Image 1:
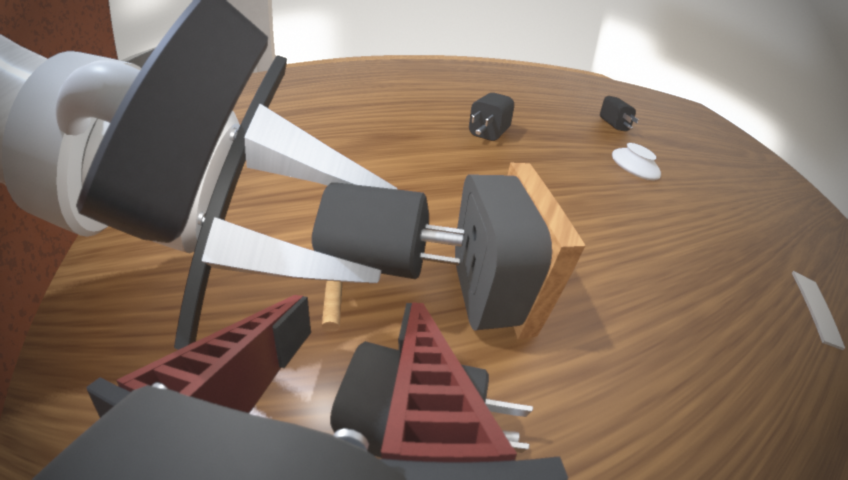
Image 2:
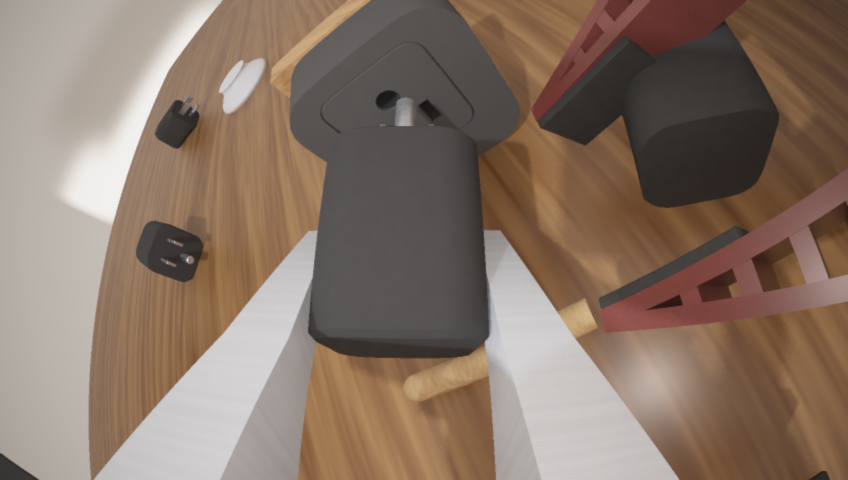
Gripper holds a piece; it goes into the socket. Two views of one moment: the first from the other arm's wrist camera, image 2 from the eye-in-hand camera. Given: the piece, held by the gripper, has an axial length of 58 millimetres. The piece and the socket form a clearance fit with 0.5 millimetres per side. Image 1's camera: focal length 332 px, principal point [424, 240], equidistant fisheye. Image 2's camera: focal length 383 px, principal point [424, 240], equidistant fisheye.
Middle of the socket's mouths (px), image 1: [472, 243]
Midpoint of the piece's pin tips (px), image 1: [462, 244]
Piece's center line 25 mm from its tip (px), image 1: [403, 236]
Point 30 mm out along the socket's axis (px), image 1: [400, 246]
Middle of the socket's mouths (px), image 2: [401, 113]
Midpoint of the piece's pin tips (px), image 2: [406, 118]
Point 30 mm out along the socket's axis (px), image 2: [427, 195]
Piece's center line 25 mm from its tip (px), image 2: [404, 202]
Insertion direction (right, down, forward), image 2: [-0.23, -0.81, 0.53]
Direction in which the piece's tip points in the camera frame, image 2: [0.00, -0.92, 0.39]
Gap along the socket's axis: 4.4 mm
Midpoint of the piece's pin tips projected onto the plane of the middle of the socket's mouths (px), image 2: [403, 108]
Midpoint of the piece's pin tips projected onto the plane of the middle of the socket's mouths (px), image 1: [473, 244]

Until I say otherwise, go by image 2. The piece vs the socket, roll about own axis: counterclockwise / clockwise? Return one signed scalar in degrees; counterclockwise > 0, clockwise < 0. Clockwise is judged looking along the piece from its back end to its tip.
-33

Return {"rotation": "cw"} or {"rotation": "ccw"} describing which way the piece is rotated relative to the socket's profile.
{"rotation": "cw"}

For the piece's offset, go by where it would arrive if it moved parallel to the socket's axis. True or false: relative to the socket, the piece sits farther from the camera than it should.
False

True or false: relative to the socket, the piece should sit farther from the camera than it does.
True

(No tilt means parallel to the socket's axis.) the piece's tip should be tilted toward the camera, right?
no

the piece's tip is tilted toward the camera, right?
yes

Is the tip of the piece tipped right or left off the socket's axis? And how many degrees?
15° right

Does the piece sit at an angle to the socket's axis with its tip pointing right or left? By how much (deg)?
15° right

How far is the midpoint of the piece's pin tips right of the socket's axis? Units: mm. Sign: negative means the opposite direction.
1.0

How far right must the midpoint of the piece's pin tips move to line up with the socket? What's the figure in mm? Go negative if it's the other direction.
-1.0
